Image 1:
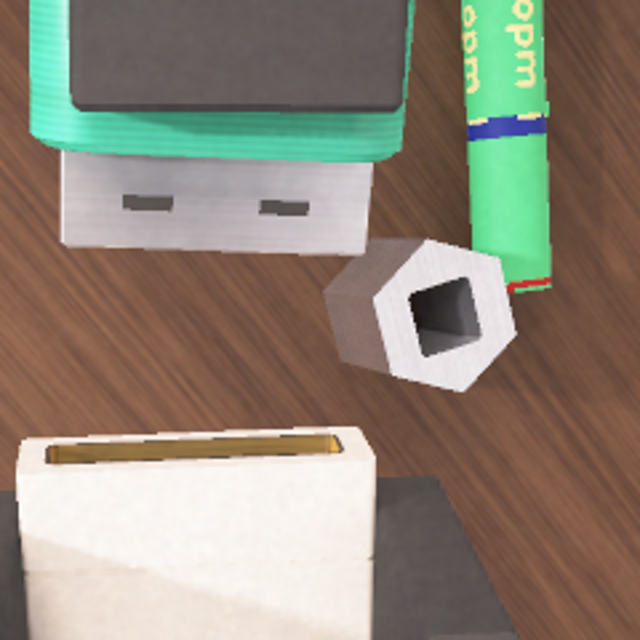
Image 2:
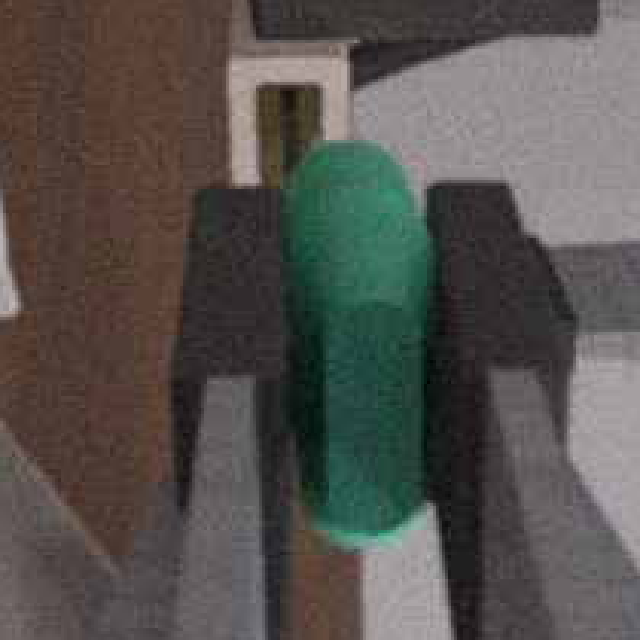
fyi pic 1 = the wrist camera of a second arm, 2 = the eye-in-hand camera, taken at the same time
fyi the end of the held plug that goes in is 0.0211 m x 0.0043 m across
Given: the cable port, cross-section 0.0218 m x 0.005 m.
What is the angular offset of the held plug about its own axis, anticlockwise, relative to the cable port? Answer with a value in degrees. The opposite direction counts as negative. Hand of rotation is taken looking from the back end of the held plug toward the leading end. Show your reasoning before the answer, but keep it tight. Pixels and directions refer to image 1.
Across its leading end, its midline runs from (60, 240) to (361, 250)
Matched to the cable port, that would run from (60, 240) to (361, 250)
So it's rolled about 0°
Answer: 0
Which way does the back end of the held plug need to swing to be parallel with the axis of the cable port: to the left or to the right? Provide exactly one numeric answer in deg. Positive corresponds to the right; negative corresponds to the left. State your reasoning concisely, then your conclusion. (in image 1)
Leading end at (212, 245)
10 mm back along its center line: (219, 95)
If it were straight, that would be at (208, 94)
The difference has a component of 10.2 px to the right
At about 14.82 px/mm, that's 10.2 / 14.82 = 0.7 mm
Its back end leans asin(0.7 / 10) = 4° that way, so its leading end points to the left
Answer: -4
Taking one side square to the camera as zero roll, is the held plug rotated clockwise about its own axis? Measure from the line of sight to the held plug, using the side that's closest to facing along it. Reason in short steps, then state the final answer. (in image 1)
Across its leading end, its midline runs from (60, 240) to (361, 250)
Square to the camera, that would run from (61, 237) to (362, 252)
So it's rolled about 4° anticlockwise
Answer: No
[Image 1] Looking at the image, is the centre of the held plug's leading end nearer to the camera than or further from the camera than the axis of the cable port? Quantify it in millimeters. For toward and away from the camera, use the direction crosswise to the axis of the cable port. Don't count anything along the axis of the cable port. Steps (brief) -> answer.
Image 1: leading end at (212, 245), cable port at (194, 449)
Image 2: leading end at (341, 271), cable port at (292, 209)
Let g be the gap along the axis, d the offset away from image 1's camera, and s the offset to the right in image 1
s ≈ 1.7 mm
In image 1 it looks 14.2 mm out along the axis: 0.96 g + 0.27 d = 14.2
In image 2 it looks 3.7 mm across the axis (right is positive): -1.0 d + 0.03 s = 3.7
Solving: g = 15.8 mm, d = -3.6 mm
Answer: 3.6 mm nearer
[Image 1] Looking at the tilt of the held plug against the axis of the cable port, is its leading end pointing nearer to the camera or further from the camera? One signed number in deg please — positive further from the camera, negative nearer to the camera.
3
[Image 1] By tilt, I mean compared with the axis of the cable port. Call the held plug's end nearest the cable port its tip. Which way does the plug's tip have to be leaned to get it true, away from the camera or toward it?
Toward
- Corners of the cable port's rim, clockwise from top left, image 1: (51, 446), (331, 435), (340, 452), (49, 464)
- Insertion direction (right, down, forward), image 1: [0.02, 0.92, 0.39]
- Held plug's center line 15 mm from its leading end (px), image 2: (358, 350)
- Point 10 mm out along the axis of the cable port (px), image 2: (292, 258)
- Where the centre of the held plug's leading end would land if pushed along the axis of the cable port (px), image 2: (336, 192)
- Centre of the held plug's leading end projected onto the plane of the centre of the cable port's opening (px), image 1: (216, 462)
